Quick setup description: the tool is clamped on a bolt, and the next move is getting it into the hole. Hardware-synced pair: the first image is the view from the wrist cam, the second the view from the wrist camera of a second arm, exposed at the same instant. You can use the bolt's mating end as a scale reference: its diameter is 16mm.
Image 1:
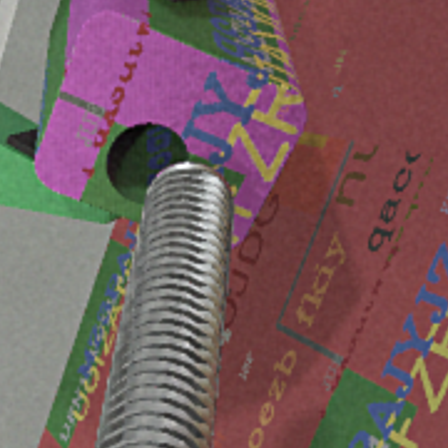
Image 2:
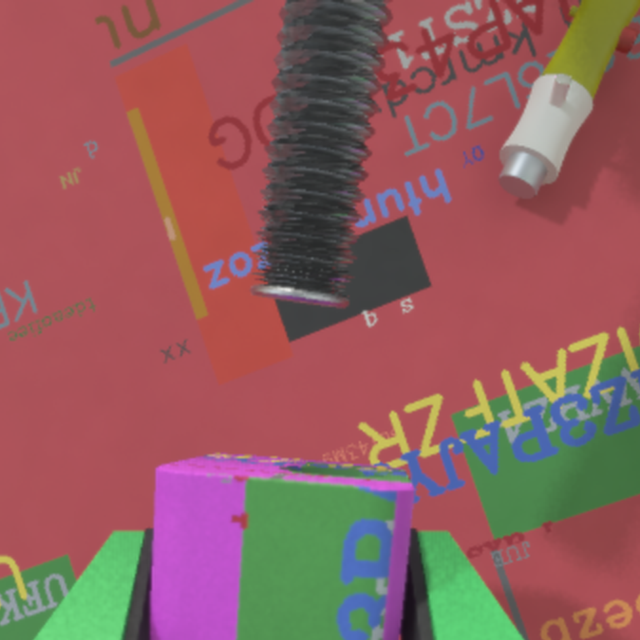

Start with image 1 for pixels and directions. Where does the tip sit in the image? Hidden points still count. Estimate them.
[190, 202]
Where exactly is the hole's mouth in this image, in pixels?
[148, 164]
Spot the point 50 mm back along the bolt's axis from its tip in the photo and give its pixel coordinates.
[163, 381]
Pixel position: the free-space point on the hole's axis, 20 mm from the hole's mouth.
[150, 215]
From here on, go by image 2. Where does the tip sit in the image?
[298, 301]
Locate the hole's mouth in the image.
[331, 471]
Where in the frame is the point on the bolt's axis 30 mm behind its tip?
[327, 82]
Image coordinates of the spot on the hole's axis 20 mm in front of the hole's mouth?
[342, 338]
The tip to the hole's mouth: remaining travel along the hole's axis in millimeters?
25.5 mm
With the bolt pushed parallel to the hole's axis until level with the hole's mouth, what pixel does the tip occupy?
[287, 466]
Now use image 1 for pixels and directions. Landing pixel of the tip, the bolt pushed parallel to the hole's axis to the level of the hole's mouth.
[183, 138]
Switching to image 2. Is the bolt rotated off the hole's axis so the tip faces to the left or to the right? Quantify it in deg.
left, 4 degrees
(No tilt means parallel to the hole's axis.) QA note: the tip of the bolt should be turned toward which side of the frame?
Right
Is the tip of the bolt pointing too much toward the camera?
No
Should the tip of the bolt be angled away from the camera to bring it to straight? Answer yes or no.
no
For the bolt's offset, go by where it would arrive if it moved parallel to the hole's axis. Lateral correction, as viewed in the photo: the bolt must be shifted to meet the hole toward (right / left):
Right
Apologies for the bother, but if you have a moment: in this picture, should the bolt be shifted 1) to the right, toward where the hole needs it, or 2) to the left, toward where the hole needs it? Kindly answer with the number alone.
1
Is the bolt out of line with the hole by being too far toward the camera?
No
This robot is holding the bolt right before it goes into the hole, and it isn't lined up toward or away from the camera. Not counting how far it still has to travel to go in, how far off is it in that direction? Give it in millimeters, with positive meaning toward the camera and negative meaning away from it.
-4.9 mm
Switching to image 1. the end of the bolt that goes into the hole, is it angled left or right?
right
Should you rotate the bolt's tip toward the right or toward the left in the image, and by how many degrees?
Toward the left, 7°
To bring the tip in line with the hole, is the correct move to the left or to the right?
left
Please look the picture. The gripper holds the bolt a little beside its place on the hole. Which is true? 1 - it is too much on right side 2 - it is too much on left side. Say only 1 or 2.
1
